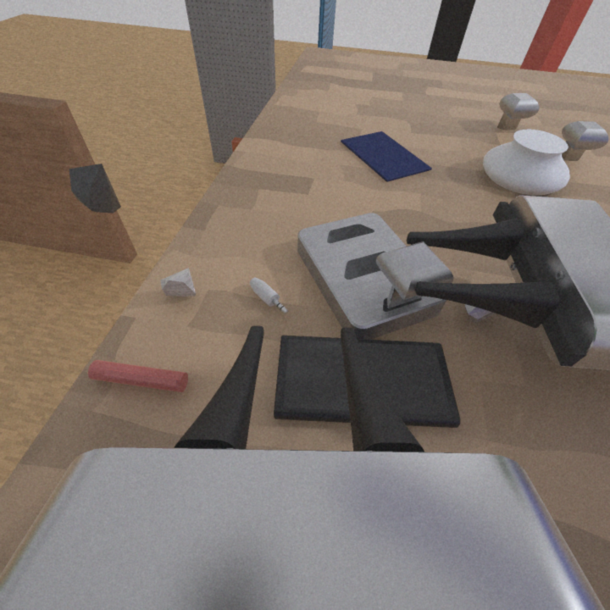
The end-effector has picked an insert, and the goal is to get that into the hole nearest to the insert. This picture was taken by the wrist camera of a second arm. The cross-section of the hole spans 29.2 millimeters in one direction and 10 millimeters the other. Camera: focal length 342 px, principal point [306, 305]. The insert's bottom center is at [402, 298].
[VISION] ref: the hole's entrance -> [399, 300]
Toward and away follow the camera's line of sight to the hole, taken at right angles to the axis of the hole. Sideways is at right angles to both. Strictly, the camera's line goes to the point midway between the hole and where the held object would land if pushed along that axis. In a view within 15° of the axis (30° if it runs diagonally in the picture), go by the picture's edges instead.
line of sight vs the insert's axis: 43°
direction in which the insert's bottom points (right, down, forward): [-0.04, 0.63, 0.78]
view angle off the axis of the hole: 43°
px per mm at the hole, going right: 1.6
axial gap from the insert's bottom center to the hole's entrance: 0.3 cm
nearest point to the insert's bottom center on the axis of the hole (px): [400, 298]
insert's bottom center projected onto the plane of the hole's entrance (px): [401, 301]
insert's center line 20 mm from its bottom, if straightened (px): [410, 277]

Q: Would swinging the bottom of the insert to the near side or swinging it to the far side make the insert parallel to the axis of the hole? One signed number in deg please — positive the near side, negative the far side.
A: 0

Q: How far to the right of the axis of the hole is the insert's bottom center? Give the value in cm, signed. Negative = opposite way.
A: +0.1
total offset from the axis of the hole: 0.1 cm
